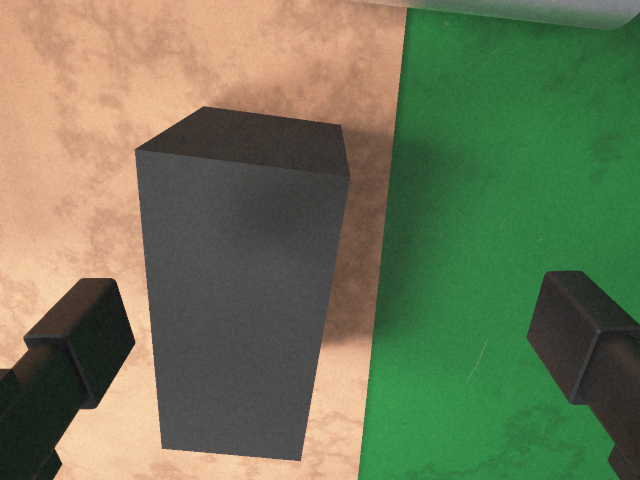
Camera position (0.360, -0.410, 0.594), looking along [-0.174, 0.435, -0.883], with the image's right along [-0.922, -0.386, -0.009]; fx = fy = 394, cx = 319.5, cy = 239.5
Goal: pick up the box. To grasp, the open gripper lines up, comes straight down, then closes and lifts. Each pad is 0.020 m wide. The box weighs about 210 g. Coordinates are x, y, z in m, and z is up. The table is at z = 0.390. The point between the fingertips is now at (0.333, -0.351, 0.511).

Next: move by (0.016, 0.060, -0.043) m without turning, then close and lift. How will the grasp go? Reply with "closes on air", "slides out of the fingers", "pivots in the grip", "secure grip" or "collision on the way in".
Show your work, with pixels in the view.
Open fingertips: (109, 340) and (365, 337)
Their height above the table: 0.078 m
Way in: clear.
The fingers overlap it by 0.003 m from their tips.
Width at the pads: 0.072 m
Once gripped, the pads press on it about 10° from head-on.
Weight: about 210 g
Center of mass: (252, 284), 0.002 m horizontally from the middle of where it's gripped
The pads can hold that.
Answer: secure grip
